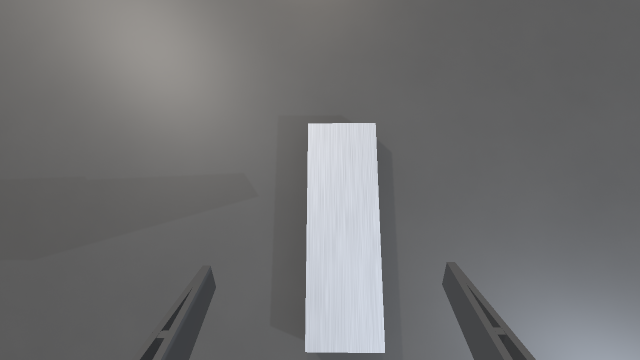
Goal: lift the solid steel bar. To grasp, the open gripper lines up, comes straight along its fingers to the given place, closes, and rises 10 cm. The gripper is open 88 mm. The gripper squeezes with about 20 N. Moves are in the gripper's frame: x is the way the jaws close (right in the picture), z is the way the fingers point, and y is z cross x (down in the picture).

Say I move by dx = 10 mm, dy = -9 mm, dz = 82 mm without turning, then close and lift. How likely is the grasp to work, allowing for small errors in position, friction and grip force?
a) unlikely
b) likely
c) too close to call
c
